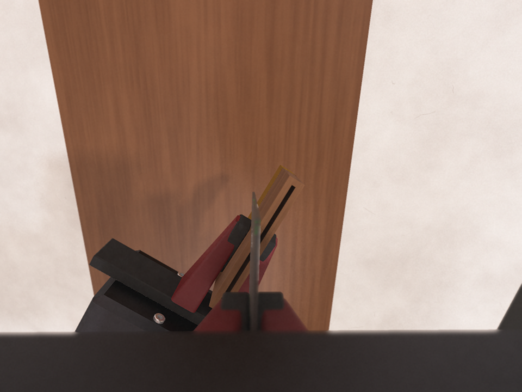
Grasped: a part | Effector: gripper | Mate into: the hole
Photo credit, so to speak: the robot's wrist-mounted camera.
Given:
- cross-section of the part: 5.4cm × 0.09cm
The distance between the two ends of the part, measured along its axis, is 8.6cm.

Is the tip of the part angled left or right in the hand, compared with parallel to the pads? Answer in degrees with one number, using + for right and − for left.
-1

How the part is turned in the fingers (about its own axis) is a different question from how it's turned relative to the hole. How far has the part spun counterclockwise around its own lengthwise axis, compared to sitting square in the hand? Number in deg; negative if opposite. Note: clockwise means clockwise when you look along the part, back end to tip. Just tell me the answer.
-2

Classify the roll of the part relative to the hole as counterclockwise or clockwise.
counterclockwise

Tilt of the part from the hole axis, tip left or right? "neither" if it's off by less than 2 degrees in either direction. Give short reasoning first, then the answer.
Tip at x=251, y=263
50 mm back along its center line: x=251, y=306
If it were straight, that would be at x=250, y=323
The difference has a component of 1.3 px right
At about 3.86 px/mm, that's 1.3 / 3.86 = 0.3 mm
Its back end leans asin(0.3 / 50) = 0° that way
So: neither

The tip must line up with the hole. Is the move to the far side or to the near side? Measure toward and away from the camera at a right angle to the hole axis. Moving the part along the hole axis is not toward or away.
near side

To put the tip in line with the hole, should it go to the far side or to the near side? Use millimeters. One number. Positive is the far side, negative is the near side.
-5.6

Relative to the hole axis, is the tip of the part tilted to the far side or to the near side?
far side

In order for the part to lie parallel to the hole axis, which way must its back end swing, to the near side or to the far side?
far side

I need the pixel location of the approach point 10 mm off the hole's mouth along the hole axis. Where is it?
x=256, y=254

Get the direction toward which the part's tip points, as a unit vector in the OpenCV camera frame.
[-0.02, -0.07, 1.00]

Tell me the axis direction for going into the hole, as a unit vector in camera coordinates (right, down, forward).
[-0.01, -0.16, 0.99]

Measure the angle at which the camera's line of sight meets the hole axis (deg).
16

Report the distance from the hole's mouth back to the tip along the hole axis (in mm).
2.6

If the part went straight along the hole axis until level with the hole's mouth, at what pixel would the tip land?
x=251, y=261

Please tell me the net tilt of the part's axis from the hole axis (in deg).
5
